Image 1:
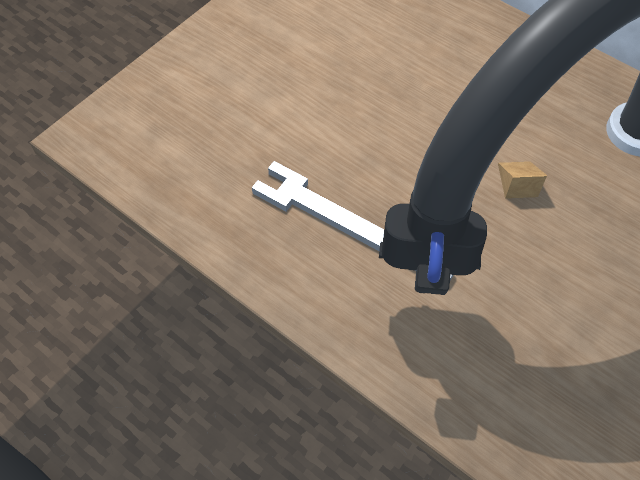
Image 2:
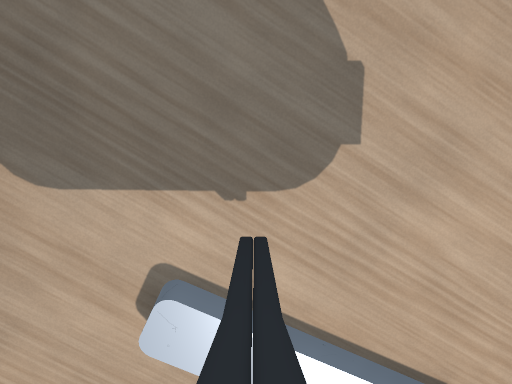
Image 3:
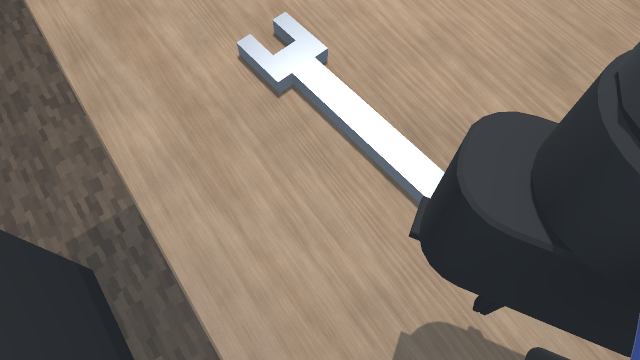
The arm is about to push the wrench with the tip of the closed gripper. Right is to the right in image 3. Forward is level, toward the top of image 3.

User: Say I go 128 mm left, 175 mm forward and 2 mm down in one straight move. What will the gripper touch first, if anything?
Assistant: Nothing
